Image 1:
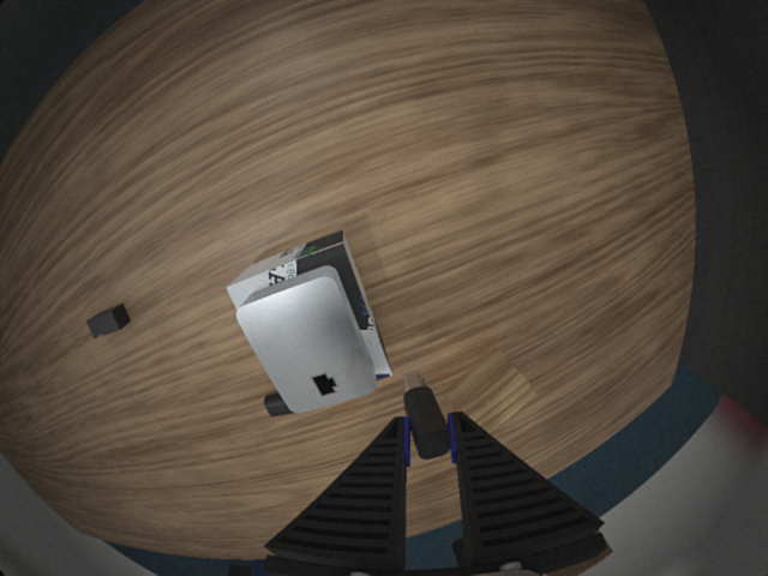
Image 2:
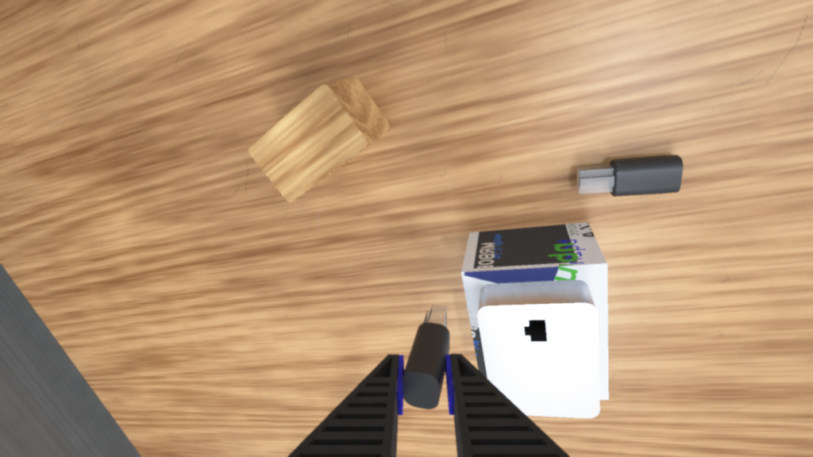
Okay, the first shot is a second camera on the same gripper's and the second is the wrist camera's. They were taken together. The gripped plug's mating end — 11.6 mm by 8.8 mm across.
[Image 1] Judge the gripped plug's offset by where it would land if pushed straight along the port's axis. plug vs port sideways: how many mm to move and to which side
41.8 mm, left
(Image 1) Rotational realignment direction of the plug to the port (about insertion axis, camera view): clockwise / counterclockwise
counterclockwise
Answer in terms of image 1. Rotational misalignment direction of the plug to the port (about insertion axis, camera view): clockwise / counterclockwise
clockwise
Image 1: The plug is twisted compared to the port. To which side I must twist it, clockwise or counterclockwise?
Counterclockwise
